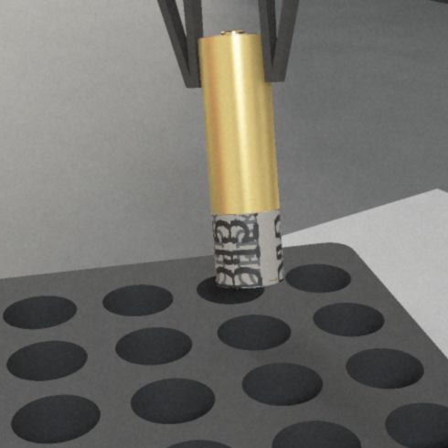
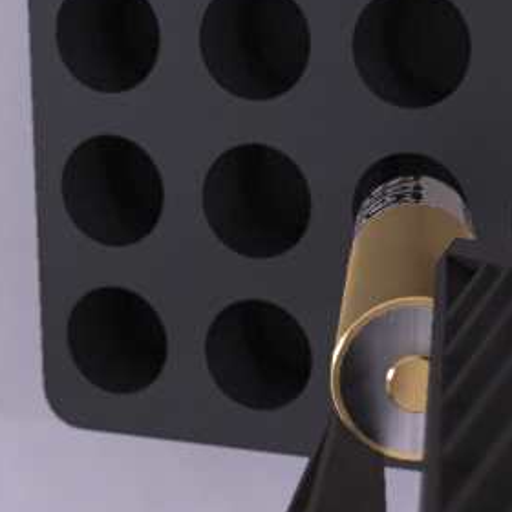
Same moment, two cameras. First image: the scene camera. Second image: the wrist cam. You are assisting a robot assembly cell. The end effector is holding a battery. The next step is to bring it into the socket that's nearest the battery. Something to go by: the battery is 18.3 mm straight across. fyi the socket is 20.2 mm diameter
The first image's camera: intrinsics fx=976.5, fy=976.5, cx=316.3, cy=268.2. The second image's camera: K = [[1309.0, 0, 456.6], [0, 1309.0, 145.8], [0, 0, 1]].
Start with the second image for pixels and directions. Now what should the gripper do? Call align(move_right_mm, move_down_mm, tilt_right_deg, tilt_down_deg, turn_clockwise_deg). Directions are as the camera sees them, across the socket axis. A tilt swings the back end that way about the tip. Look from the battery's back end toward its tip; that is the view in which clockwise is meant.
align(-4.6, -0.3, -17, -1, 0)
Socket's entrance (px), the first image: (254, 331)
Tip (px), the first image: (250, 282)
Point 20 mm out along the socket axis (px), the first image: (253, 265)
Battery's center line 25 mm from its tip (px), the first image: (244, 190)
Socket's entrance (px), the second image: (409, 212)
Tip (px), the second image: (414, 232)
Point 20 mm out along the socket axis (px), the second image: (370, 239)
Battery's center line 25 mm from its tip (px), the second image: (415, 277)
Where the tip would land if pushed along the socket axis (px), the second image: (436, 215)
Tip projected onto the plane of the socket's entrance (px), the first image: (250, 323)
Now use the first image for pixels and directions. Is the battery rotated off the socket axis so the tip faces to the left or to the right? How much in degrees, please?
Right, 4°
